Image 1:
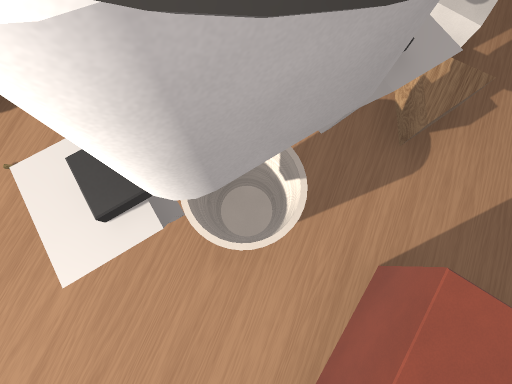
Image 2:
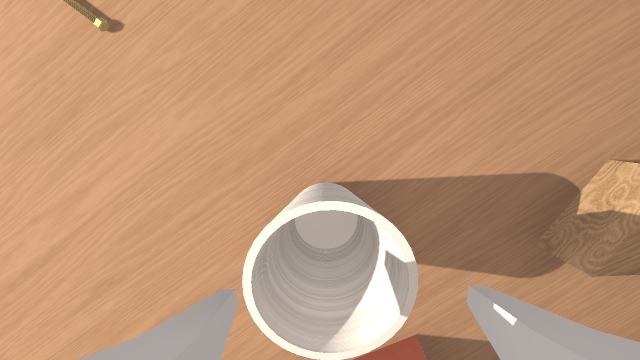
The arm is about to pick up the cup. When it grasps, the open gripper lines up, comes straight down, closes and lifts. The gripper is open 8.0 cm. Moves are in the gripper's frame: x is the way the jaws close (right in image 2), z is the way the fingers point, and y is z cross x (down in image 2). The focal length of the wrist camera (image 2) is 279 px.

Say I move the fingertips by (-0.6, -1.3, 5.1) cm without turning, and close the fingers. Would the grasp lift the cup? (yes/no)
yes
